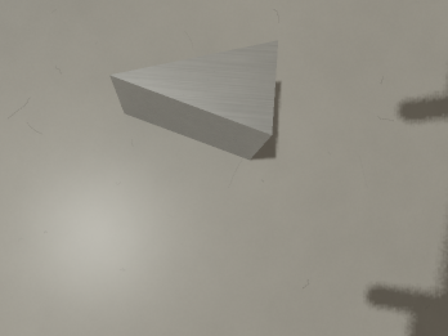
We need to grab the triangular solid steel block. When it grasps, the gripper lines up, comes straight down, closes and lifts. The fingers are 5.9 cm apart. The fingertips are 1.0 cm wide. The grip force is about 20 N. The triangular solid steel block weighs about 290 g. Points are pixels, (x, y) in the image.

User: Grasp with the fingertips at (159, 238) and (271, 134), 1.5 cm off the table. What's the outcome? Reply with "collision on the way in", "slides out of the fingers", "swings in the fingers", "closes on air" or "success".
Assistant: slides out of the fingers
